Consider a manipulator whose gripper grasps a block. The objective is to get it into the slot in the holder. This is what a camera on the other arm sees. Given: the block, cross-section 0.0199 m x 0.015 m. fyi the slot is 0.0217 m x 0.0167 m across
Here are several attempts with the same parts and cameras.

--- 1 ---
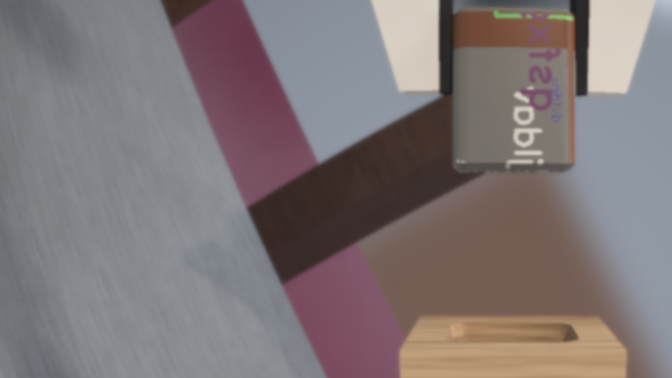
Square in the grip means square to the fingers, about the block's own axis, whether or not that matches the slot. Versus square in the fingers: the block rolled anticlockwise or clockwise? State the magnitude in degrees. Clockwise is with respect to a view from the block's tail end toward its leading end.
0.0°
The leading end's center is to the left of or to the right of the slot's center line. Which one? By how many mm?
0.1 mm right
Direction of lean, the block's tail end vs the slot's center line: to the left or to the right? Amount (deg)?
0.2° left
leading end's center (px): (512, 170)

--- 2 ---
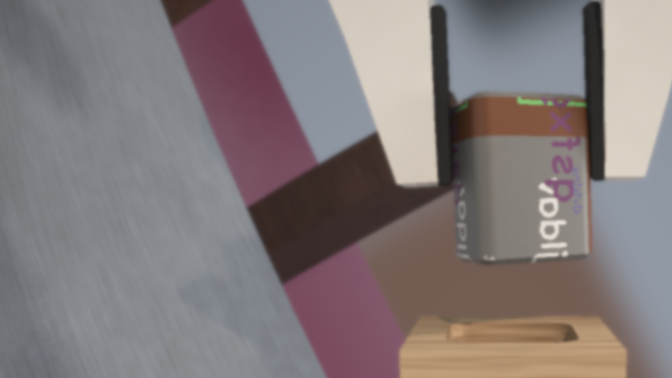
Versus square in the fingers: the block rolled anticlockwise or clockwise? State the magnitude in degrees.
21.3° anticlockwise
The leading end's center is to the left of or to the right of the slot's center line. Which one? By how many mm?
2.0 mm right
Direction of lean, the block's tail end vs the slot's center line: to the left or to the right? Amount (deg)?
2.1° left
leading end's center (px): (523, 259)

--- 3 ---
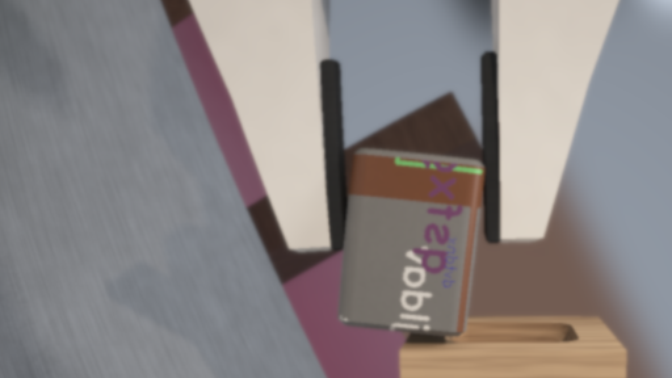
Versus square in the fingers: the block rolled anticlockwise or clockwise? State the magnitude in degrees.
0.0°
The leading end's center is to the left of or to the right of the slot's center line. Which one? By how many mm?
17.8 mm left
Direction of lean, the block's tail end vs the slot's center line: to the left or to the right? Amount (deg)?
6.9° right
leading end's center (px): (403, 323)

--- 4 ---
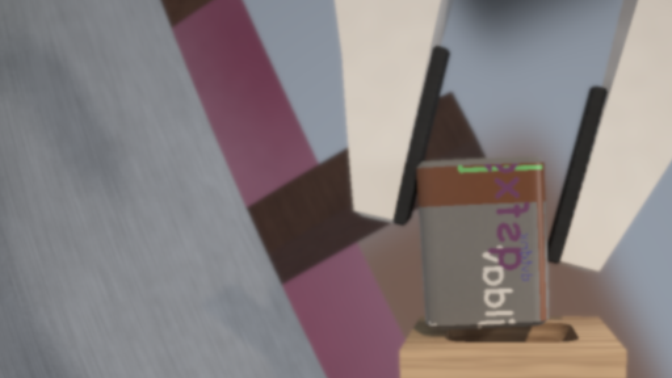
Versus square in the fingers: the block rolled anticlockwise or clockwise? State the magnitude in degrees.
0.7° anticlockwise
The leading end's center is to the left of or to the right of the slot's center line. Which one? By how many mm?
4.0 mm left
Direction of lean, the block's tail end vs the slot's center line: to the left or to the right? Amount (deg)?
2.3° left
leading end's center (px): (487, 318)

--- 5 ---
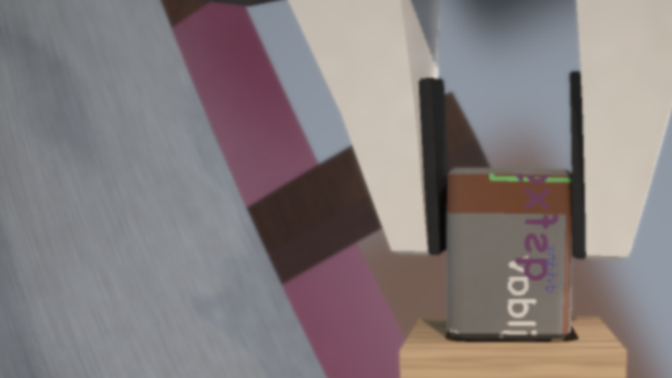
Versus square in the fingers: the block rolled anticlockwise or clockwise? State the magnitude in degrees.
15.6° anticlockwise
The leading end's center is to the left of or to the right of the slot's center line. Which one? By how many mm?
0.5 mm left
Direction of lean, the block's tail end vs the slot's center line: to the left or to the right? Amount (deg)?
0.7° right
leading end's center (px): (508, 330)

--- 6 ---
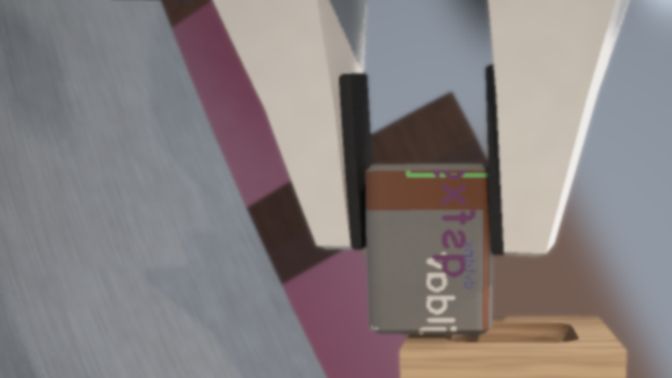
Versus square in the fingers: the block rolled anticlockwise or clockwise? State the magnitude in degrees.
16.7° anticlockwise
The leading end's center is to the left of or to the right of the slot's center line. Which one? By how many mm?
13.3 mm left
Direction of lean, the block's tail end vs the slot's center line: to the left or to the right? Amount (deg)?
0.5° right
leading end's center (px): (432, 325)
